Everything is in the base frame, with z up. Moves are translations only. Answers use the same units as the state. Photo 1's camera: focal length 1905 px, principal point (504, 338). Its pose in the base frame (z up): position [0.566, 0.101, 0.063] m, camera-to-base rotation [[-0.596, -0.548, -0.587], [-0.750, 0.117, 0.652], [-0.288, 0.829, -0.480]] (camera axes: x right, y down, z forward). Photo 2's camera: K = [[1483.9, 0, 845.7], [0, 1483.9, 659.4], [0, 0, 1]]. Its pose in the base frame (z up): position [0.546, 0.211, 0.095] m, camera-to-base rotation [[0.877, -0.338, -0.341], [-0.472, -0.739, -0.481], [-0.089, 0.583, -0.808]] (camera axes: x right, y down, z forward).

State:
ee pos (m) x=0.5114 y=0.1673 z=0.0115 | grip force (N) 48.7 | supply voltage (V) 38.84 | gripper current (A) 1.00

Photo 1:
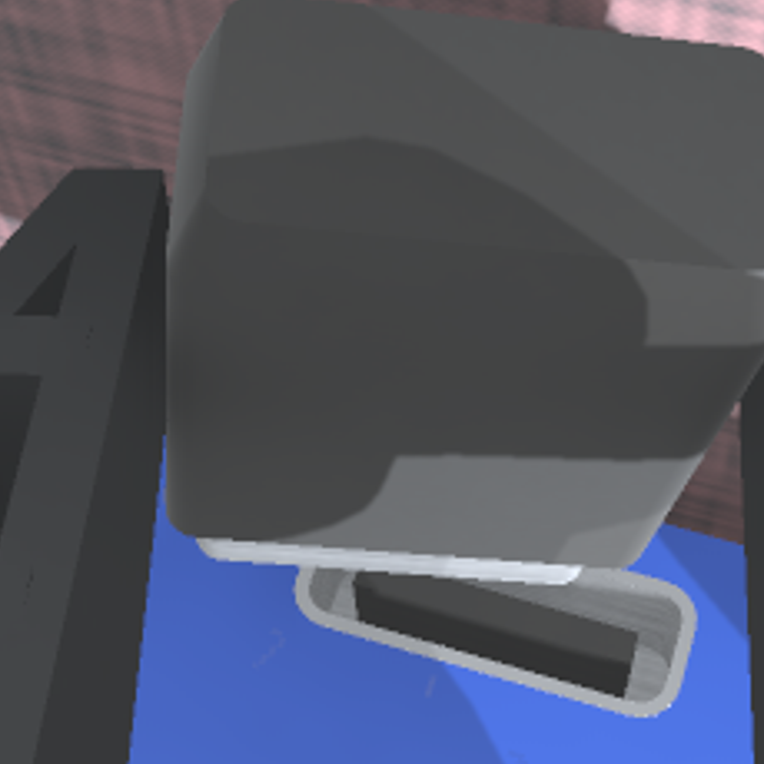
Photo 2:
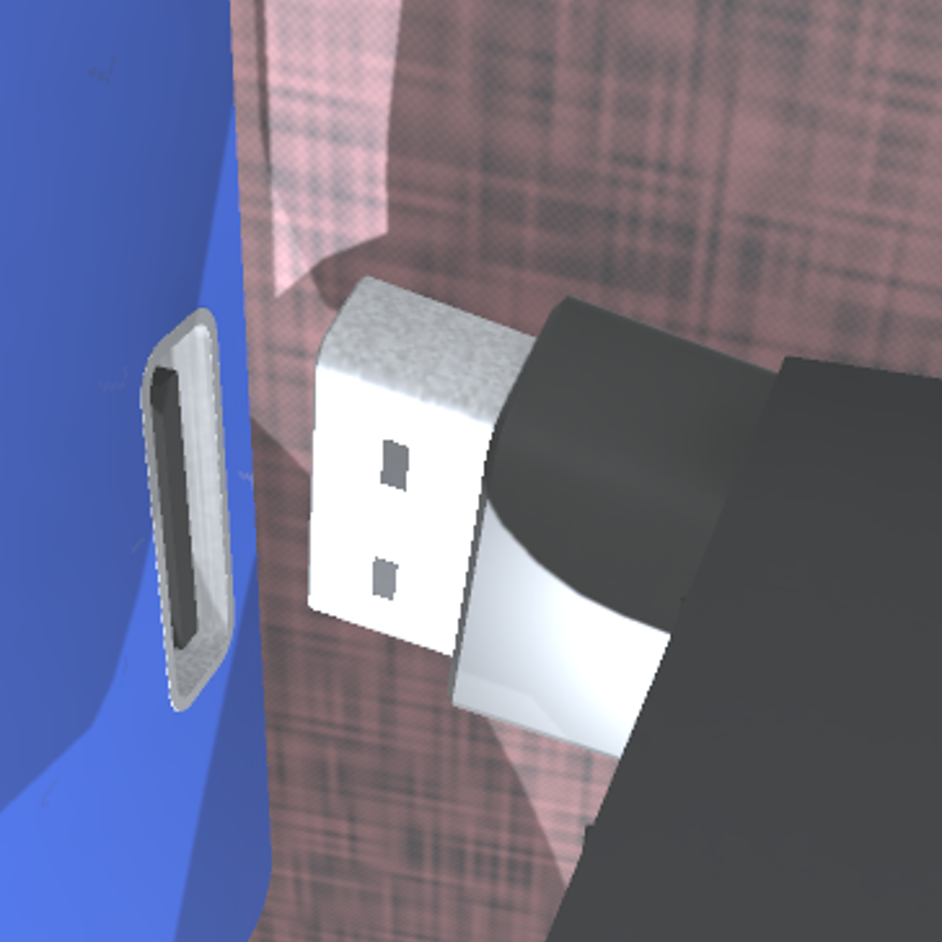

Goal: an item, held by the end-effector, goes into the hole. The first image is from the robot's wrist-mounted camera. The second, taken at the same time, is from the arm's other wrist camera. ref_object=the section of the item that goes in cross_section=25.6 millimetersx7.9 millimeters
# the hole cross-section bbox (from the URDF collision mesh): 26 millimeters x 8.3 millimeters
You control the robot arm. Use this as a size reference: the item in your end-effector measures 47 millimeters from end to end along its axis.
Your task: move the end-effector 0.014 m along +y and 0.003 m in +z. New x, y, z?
x=0.5114 y=0.1813 z=0.0145
